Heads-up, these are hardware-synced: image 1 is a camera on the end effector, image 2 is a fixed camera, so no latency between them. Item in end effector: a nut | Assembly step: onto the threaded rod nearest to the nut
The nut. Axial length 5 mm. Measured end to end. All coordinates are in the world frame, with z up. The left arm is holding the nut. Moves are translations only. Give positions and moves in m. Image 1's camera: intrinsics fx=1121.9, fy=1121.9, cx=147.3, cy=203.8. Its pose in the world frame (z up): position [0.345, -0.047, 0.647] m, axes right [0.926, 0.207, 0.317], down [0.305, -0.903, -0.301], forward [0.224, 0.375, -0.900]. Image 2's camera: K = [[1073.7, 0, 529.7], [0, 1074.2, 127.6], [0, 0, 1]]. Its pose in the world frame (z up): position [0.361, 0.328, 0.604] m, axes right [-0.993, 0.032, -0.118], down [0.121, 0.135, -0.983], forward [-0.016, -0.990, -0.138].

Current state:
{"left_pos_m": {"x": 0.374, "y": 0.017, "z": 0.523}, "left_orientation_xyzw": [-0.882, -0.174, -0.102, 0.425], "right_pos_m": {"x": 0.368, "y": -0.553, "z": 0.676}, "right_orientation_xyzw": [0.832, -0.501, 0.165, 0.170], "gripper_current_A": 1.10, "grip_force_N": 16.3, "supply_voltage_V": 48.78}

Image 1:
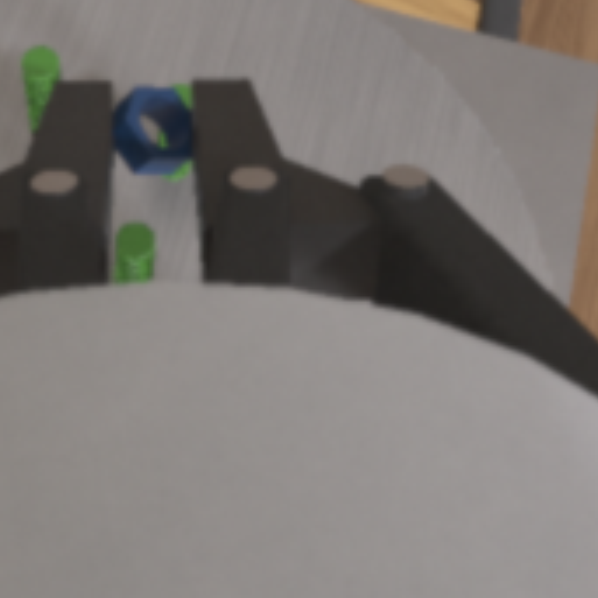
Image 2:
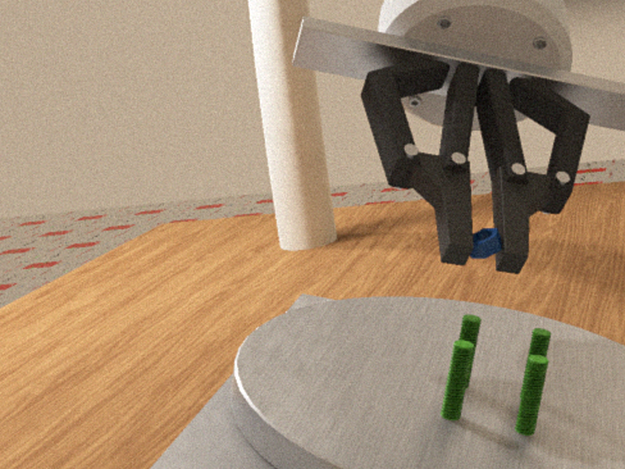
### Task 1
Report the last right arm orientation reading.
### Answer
[0.832, -0.501, 0.165, 0.170]
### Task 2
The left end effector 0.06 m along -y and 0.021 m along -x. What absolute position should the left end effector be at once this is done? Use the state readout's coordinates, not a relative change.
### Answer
{"x": 0.353, "y": -0.043, "z": 0.523}
